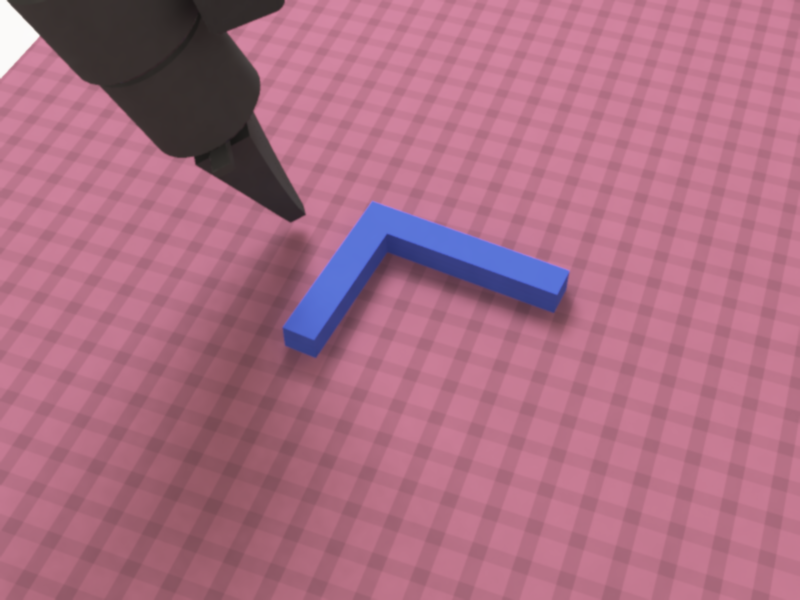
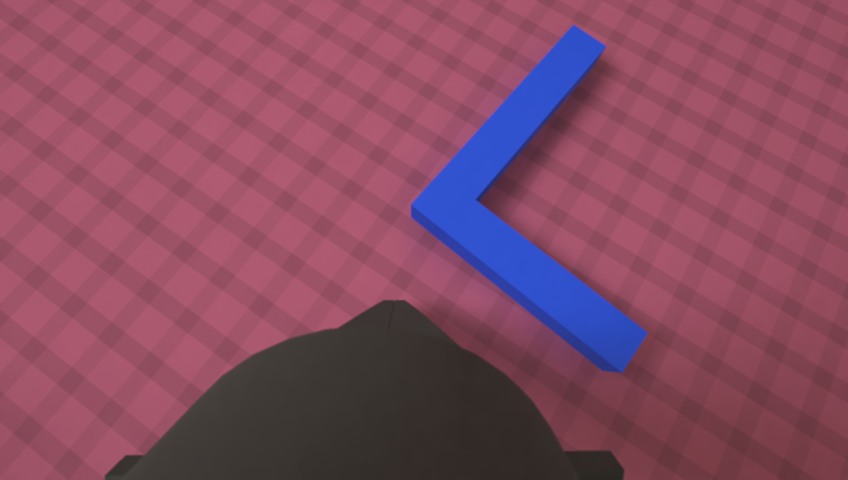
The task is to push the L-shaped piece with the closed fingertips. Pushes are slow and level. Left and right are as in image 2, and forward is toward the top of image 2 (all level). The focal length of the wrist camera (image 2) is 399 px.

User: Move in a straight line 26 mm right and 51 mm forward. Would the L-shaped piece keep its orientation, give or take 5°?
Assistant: No.

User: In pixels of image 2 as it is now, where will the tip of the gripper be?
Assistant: [455, 196]

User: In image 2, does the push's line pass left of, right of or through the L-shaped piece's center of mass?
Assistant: Left of it
